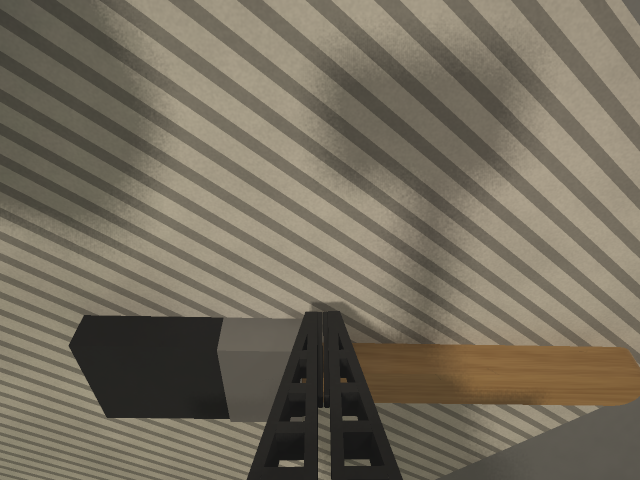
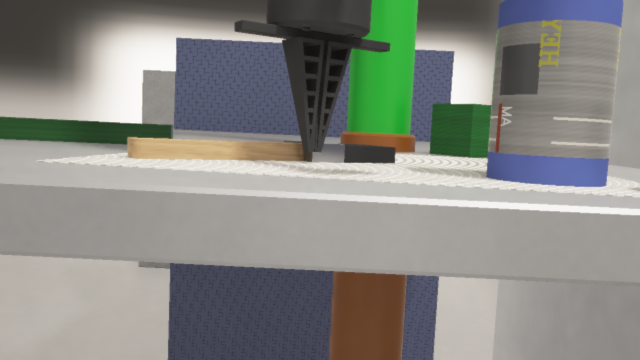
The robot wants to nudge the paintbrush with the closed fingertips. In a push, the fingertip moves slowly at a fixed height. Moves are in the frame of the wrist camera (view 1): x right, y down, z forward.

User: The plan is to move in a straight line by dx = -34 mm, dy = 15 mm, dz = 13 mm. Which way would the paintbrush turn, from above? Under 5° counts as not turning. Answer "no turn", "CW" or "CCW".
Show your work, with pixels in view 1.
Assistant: The push goes from [322, 317] to [217, 357].
In view 1, it goes mostly left.
The center of mass is at [316, 373].
The push's line passes above the center of mass.
Pushing left, above the center of mass, turns it counterclockwise.
Answer: CCW
